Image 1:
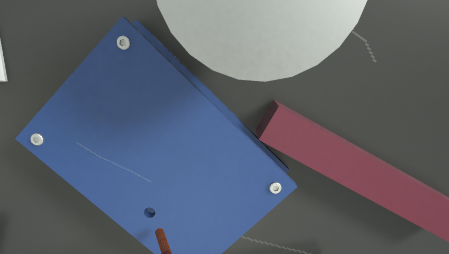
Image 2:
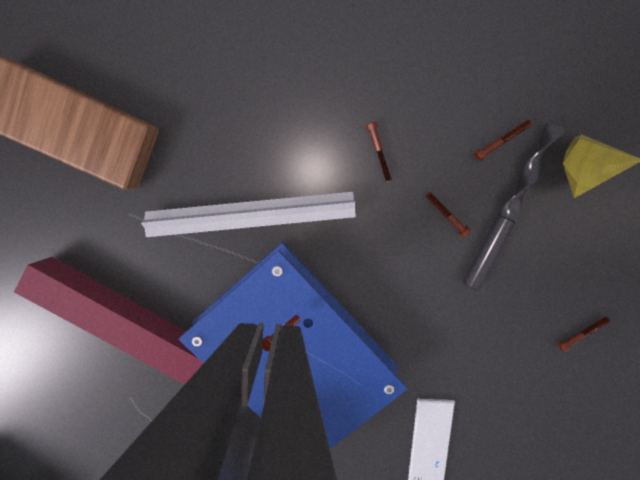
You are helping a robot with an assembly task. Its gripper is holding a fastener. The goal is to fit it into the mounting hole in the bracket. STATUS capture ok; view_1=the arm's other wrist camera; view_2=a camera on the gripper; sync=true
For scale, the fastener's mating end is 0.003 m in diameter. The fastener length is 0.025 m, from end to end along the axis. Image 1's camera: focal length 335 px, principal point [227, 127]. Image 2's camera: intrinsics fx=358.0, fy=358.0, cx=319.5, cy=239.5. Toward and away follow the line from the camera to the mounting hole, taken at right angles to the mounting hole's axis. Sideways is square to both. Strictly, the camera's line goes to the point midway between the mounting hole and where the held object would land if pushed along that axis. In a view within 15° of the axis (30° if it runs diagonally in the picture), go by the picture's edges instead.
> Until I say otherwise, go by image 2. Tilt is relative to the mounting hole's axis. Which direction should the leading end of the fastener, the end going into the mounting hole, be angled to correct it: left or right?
left
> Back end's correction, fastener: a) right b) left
a
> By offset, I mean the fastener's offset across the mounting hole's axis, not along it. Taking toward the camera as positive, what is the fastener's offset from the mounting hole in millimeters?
4 mm
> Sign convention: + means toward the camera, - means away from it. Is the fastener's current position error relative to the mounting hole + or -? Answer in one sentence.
The error is +.
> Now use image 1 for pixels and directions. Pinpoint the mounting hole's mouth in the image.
[149, 212]
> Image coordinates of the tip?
[159, 231]
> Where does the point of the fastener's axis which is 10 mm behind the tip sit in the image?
[164, 248]
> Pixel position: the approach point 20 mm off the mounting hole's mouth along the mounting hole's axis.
[134, 246]
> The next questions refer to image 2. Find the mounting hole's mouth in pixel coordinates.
[308, 323]
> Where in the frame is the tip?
[297, 318]
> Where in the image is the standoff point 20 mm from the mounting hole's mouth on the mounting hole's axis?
[306, 347]
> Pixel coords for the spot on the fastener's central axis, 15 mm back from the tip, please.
[279, 333]
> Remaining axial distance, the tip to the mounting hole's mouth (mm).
5 mm
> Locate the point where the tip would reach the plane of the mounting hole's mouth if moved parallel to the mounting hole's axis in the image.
[297, 312]
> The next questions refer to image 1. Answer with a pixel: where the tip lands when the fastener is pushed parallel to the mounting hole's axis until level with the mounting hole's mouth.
[162, 223]
